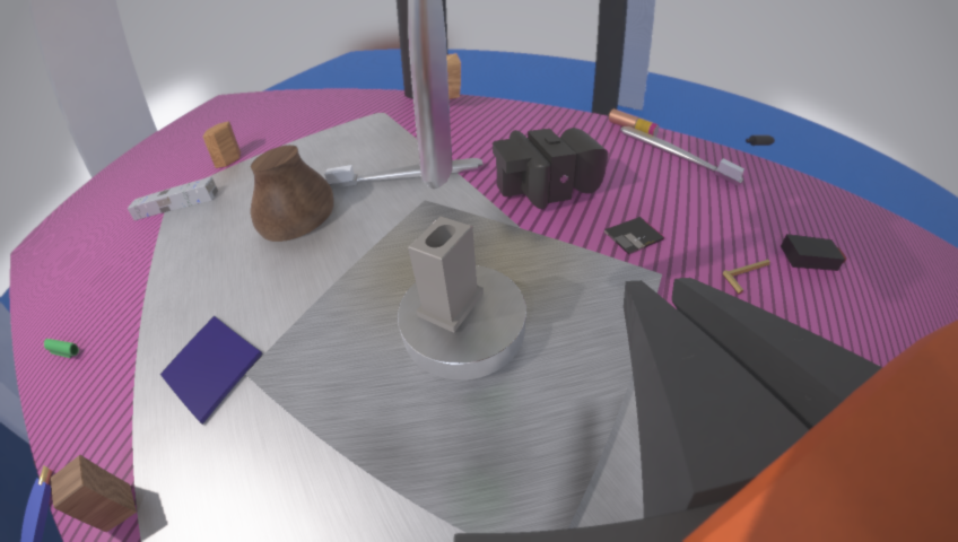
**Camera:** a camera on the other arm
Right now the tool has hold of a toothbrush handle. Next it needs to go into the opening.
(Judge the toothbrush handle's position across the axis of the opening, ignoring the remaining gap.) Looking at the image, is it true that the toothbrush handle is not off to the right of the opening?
No
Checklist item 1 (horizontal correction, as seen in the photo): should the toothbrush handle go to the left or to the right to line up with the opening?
Left
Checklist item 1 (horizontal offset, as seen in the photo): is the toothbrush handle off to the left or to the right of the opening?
Right
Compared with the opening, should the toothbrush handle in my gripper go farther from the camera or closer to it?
It should go closer to the camera.
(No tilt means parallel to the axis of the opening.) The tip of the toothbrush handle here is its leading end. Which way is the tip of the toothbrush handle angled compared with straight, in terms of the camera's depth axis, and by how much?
Toward the camera, 3°
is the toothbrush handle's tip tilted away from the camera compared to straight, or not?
no
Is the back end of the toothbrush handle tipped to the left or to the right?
right
